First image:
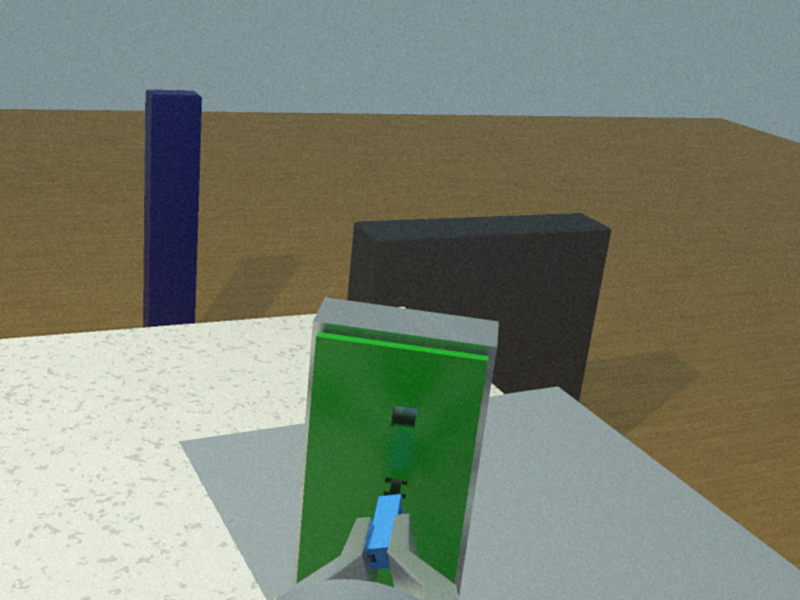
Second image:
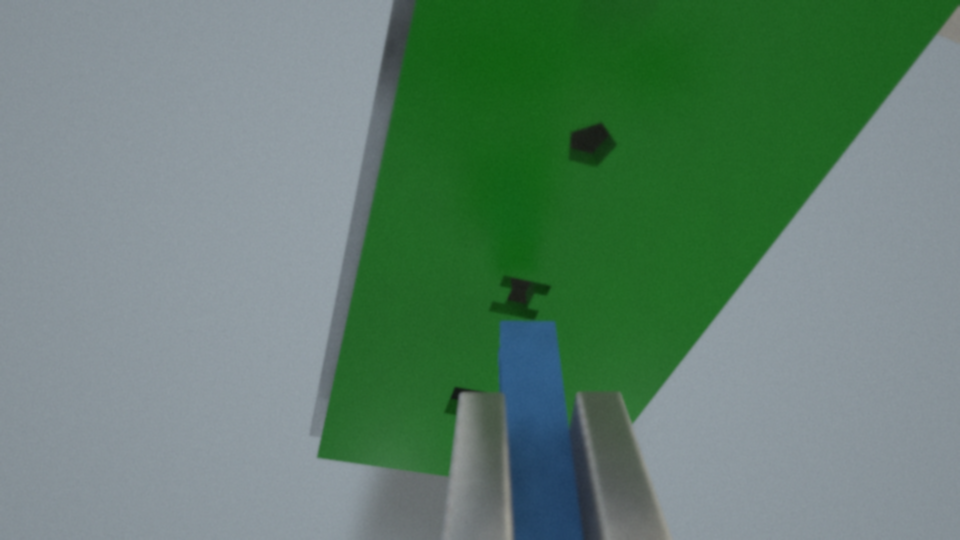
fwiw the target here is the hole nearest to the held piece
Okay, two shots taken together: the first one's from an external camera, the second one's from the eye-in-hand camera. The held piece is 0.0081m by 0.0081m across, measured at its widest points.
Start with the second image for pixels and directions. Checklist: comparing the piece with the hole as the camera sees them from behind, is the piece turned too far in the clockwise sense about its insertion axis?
No
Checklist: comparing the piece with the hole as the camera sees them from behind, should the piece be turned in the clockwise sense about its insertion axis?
Yes
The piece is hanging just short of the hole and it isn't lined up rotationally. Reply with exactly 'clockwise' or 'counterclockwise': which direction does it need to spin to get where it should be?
clockwise
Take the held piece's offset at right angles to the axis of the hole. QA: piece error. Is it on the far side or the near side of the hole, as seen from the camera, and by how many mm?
Near side, 1 mm
